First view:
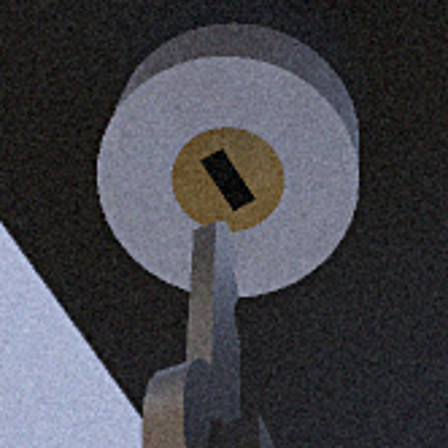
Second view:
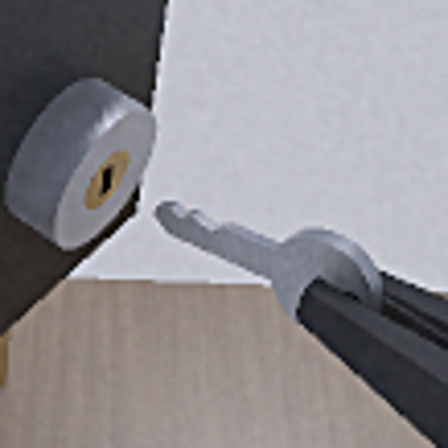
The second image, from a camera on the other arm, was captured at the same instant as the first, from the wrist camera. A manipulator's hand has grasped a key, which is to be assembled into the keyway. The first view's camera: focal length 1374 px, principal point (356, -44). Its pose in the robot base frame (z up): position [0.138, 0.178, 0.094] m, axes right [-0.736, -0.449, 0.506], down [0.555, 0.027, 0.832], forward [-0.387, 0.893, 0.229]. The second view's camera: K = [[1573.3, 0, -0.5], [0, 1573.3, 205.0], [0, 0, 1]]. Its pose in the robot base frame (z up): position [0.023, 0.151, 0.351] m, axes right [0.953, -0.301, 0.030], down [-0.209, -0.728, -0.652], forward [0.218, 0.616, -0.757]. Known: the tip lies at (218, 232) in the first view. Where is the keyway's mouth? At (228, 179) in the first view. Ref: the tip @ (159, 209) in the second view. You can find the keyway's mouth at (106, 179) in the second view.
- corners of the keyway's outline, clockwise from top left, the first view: (199, 160), (222, 148), (256, 199), (233, 211)
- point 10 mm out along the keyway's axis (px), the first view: (219, 220)
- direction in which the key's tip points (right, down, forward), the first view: [-0.07, -0.43, 0.90]
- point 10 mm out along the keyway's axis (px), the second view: (151, 208)
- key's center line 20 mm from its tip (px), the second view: (256, 253)
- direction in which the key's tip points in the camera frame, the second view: [-0.76, -0.36, 0.53]
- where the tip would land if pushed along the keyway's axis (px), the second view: (108, 176)
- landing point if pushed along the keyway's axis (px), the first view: (227, 185)

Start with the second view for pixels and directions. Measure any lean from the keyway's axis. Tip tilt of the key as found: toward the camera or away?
As found, the tip is tilted 8° away from the camera.

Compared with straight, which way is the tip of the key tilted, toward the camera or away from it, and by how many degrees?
Away from the camera, 8°

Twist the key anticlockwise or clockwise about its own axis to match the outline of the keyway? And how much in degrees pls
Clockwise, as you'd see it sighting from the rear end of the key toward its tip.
anticlockwise, 9°

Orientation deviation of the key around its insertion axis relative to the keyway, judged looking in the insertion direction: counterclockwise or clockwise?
clockwise

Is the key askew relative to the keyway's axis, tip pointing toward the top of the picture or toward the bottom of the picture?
down

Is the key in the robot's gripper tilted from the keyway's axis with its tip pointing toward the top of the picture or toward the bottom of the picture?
down

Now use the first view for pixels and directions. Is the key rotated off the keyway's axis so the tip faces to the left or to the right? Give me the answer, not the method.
left

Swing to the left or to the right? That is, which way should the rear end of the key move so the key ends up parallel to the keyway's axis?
left
